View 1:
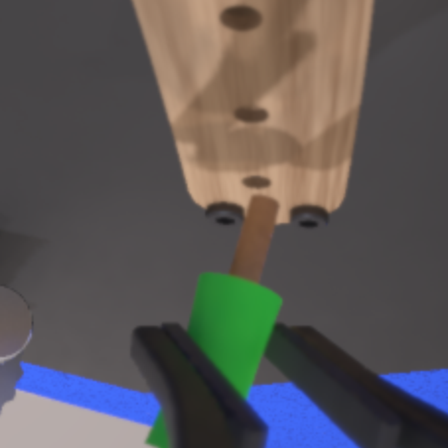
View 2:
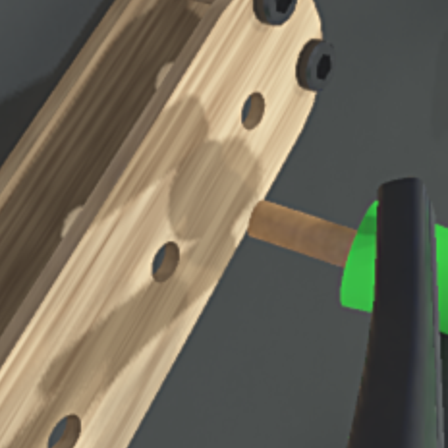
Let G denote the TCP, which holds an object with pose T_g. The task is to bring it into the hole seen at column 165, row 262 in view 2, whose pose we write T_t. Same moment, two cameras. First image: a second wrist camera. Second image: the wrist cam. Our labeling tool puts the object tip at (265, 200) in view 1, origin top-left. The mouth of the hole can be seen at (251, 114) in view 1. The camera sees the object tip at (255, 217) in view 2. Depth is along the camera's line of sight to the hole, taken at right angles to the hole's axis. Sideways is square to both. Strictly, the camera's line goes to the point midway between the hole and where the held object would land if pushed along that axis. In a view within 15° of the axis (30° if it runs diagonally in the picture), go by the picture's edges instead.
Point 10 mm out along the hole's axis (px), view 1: (250, 184)
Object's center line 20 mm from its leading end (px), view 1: (224, 343)
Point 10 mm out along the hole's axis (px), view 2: (237, 288)
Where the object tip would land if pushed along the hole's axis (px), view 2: (192, 197)
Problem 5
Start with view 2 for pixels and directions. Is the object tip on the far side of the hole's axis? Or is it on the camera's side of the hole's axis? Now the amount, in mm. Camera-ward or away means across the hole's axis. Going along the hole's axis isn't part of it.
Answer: Far side, 0.4 mm
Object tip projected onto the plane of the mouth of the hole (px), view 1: (266, 142)
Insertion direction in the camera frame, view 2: [-0.88, -0.21, 0.43]
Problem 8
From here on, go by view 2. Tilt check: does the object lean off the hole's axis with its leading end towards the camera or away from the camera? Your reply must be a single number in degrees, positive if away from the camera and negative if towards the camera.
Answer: -14
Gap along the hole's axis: 8.8 mm
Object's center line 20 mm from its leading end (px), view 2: (426, 274)
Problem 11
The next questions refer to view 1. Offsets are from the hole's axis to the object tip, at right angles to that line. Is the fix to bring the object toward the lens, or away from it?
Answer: Toward the lens, 7.5 mm.
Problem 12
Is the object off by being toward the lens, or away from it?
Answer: Away from the lens, 7.5 mm.
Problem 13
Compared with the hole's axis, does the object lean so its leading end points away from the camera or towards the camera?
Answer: Towards
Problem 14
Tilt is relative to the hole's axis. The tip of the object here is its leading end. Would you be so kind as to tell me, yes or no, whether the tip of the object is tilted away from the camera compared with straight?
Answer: No
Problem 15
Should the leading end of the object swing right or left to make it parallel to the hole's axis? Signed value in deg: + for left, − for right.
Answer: 13
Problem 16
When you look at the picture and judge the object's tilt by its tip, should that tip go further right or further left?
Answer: The tip should go further left.
